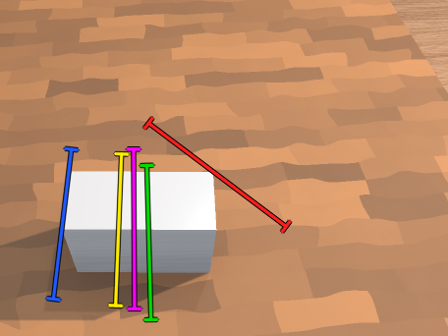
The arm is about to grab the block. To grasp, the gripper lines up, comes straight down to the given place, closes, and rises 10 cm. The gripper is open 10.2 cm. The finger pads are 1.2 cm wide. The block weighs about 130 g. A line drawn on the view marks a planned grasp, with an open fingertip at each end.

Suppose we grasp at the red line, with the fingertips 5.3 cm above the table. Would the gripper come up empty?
Yes.
